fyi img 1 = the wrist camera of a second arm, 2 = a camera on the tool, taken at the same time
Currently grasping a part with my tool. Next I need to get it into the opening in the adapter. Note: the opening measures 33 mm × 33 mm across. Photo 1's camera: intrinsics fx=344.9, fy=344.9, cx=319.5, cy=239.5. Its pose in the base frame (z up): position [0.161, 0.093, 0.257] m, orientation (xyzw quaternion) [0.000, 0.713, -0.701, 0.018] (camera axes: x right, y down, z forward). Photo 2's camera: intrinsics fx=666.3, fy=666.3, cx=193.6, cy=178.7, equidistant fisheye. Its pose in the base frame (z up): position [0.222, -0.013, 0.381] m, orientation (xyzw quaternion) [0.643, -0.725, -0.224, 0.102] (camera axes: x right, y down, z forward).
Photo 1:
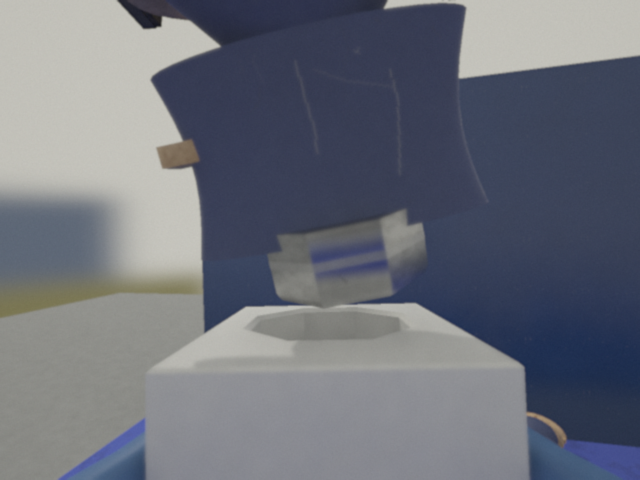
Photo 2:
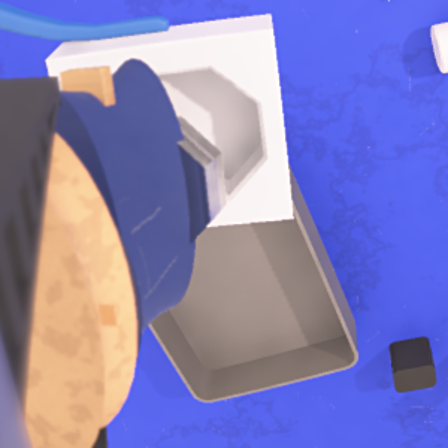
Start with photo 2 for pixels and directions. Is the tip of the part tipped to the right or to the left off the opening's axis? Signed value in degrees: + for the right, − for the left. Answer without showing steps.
16
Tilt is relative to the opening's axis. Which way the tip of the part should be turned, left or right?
It should be turned to the left.
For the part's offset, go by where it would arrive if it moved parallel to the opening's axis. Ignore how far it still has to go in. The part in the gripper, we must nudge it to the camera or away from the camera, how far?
To the camera, 6.3 mm.
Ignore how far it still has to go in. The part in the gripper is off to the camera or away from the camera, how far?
Away from the camera, 6.3 mm.
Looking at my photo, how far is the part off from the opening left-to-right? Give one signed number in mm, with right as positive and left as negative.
-3.5 mm
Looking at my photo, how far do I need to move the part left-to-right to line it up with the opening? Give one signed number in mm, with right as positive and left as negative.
+3.5 mm
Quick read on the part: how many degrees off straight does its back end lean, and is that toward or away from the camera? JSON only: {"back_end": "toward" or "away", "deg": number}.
{"back_end": "toward", "deg": 4}
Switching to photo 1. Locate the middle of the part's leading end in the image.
(350, 277)
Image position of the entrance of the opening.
(329, 320)
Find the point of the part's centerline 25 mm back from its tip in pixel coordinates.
(326, 153)
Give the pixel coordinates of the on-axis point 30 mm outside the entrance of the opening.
(326, 184)
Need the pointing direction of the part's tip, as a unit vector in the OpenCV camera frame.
[0.20, 0.96, 0.19]
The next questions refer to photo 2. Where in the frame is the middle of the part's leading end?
(166, 176)
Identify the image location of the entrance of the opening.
(191, 139)
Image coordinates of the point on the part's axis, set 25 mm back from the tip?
(119, 214)
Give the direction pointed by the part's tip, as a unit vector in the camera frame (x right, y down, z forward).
[0.34, -0.30, 0.89]
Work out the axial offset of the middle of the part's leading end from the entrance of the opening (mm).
9.6
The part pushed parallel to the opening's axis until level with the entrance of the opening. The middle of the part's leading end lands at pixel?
(171, 158)
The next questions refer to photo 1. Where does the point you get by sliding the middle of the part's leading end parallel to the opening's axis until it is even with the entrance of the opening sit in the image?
(352, 324)
